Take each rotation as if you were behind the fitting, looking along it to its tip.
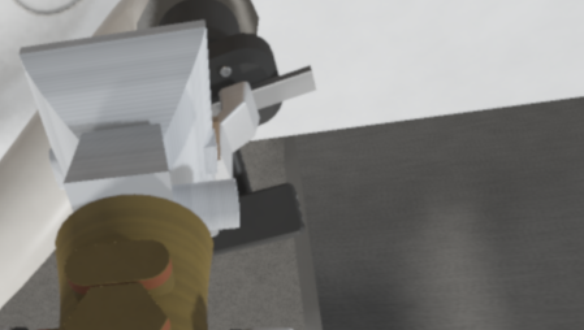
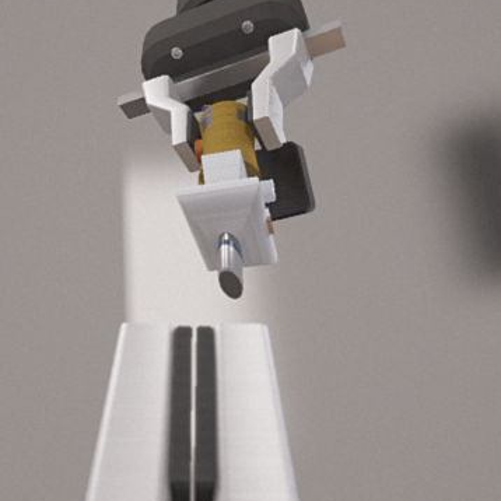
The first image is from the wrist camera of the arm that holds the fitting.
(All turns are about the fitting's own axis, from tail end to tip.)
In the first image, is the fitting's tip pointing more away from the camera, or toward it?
away

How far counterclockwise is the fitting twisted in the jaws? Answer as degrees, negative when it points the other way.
10

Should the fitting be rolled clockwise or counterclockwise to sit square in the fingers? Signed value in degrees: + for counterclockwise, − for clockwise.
-10
